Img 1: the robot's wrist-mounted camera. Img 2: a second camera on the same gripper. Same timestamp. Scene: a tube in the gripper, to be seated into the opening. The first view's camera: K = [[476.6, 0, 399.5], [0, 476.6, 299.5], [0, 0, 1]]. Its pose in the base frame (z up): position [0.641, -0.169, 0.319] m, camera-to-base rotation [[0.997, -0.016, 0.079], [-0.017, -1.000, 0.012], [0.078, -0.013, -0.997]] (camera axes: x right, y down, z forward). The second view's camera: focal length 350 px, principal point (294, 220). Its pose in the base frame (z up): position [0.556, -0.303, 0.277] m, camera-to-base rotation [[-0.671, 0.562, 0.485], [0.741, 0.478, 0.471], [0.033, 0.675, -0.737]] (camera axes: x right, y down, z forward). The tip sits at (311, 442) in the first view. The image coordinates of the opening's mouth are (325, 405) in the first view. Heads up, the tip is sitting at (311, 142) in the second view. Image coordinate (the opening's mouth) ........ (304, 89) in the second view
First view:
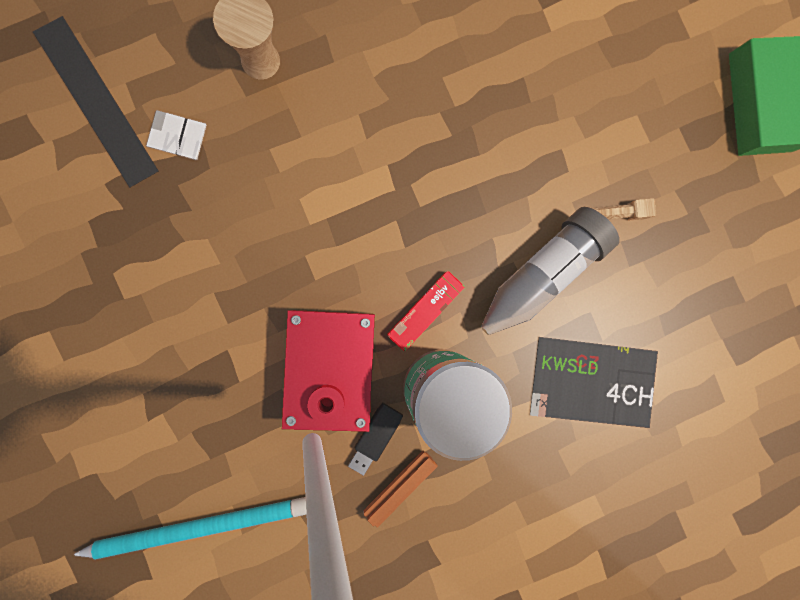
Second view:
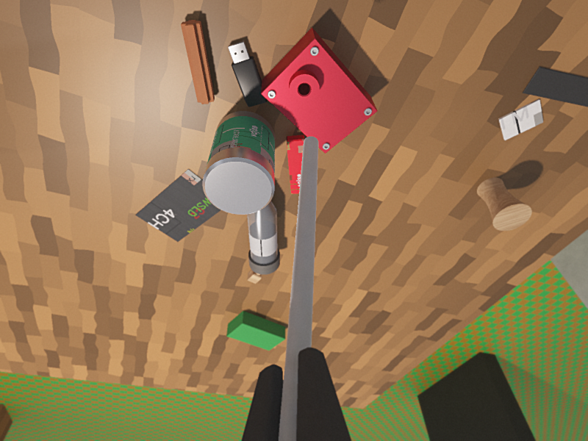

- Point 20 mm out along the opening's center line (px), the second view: (306, 102)
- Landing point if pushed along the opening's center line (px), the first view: (325, 406)
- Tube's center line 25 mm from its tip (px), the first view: (314, 461)
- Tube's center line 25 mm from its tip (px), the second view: (309, 172)
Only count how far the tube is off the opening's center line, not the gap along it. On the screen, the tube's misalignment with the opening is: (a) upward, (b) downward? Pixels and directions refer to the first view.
(b) downward
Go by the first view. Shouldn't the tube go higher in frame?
Yes
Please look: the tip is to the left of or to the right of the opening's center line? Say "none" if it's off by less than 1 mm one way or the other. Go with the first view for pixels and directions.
none
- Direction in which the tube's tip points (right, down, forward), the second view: [0.07, -0.74, 0.67]
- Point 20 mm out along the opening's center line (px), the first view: (323, 412)
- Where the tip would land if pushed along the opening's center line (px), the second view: (303, 88)
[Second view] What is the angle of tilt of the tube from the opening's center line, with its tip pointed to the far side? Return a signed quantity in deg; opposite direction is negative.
-4.6
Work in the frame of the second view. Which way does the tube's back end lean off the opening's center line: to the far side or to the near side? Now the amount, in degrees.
Far side, 4.6°
